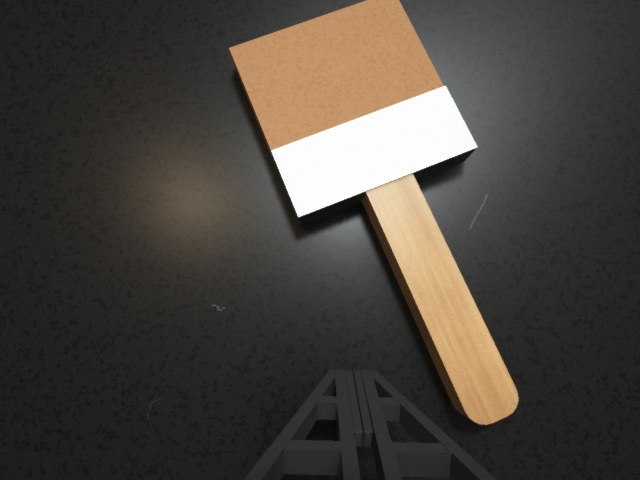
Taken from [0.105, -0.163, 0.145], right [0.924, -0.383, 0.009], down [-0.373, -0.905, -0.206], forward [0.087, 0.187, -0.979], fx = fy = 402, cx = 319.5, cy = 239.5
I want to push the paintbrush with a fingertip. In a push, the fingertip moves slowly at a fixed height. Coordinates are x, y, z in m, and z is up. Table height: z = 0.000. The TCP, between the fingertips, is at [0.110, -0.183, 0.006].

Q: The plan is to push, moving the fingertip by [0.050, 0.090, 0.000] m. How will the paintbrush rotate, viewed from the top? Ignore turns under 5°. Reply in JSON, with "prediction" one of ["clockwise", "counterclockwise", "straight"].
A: {"prediction": "straight"}

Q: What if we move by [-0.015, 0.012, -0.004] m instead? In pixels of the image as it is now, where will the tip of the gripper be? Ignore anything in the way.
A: [298, 359]
